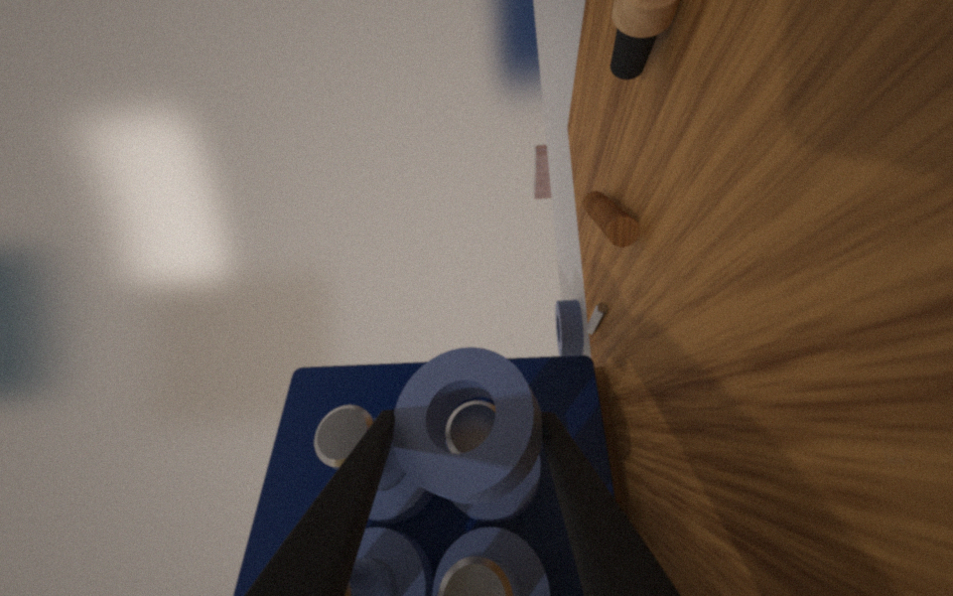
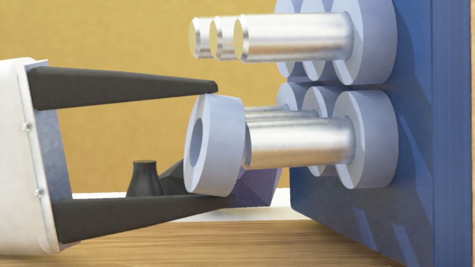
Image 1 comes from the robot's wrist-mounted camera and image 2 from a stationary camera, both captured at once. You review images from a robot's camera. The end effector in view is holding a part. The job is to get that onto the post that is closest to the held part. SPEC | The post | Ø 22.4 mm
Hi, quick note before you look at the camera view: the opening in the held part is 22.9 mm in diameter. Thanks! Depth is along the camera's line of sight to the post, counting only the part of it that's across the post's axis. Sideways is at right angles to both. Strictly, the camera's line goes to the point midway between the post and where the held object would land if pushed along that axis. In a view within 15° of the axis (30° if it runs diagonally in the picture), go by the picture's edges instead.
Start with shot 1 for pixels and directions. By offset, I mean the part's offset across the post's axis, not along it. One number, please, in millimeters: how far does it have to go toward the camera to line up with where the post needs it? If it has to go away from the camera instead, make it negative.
-1.3 mm

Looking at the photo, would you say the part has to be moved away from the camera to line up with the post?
Yes

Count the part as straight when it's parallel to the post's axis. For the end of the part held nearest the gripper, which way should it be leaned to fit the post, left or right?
right
